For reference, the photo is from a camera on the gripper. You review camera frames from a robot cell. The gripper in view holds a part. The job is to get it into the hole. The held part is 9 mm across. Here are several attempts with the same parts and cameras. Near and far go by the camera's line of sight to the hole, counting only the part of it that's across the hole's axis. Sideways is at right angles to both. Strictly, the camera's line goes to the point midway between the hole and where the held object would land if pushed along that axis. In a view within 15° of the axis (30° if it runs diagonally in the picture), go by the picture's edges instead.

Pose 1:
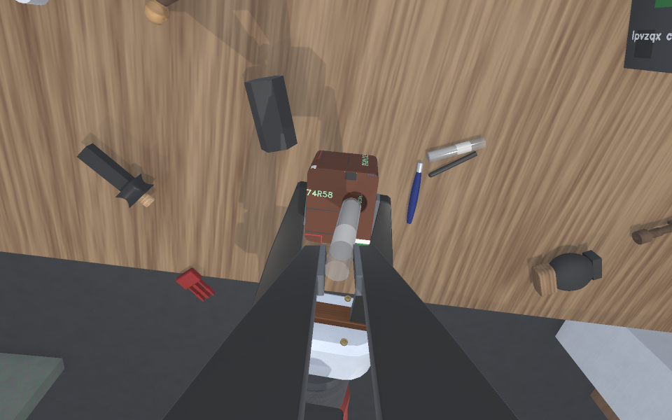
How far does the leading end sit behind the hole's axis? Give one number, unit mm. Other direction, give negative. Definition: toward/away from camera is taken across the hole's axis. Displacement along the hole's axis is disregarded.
+1
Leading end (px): [351, 205]

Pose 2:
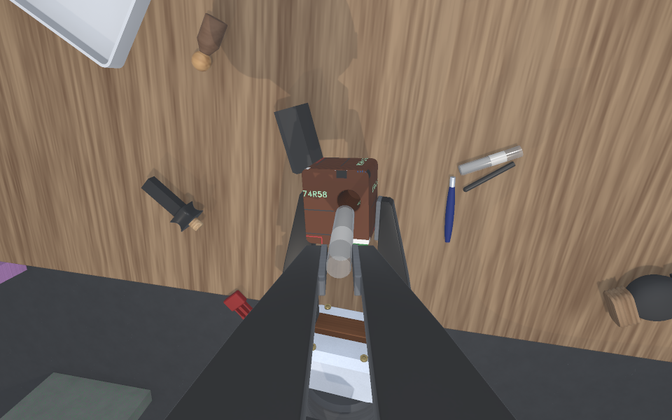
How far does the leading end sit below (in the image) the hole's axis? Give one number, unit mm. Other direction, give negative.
+5
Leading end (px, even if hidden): [345, 213]

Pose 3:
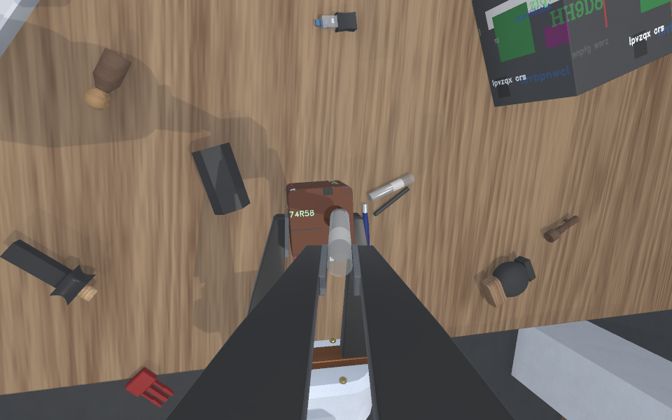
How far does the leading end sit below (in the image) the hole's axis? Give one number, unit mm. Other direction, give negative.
-2
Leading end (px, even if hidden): [339, 216]

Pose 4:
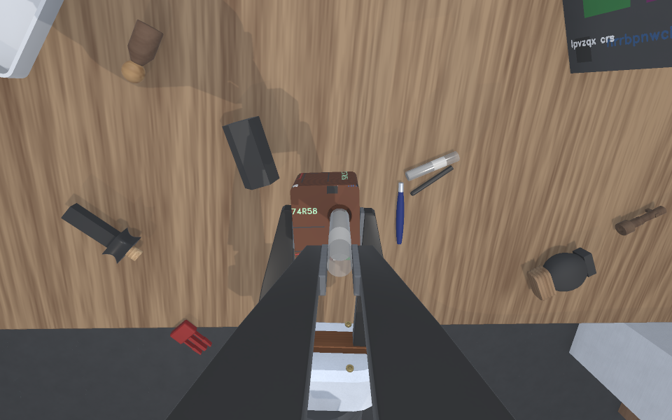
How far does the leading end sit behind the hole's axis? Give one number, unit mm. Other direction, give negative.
0
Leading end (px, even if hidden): [339, 216]

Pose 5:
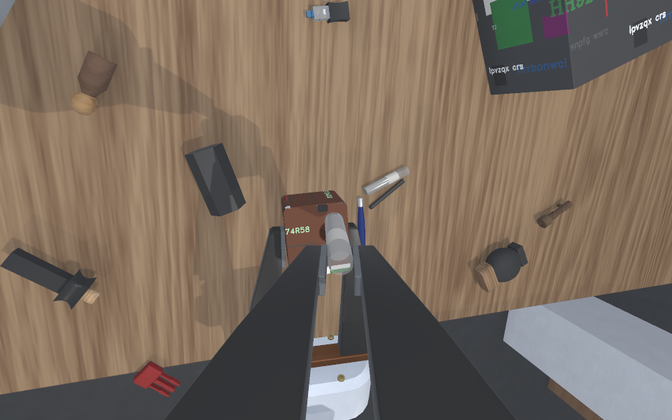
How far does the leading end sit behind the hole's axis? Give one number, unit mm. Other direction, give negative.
-9
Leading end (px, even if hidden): [333, 220]

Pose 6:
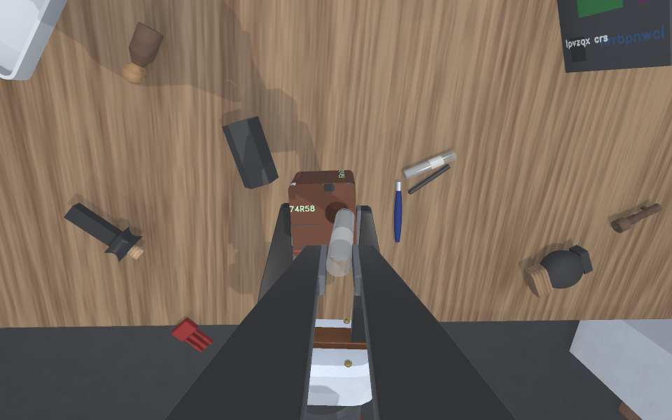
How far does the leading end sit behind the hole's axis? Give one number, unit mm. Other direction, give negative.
0
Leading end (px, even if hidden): [345, 216]

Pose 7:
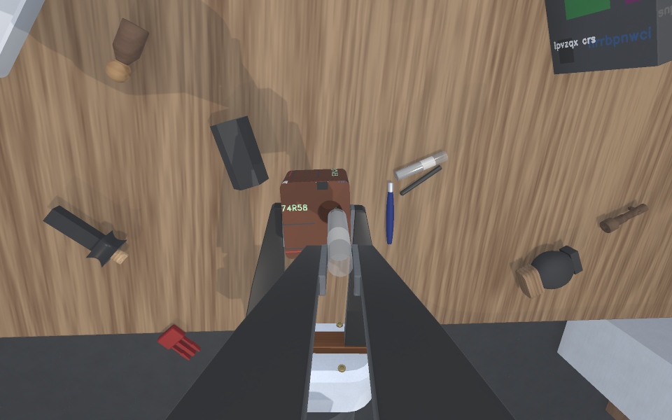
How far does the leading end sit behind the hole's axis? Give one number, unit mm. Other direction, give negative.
+2
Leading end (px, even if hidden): [336, 216]

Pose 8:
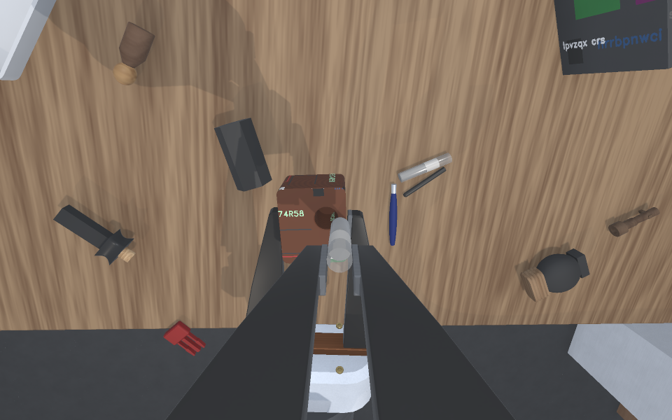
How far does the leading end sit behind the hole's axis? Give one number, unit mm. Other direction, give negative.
+3
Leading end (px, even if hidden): [340, 225]
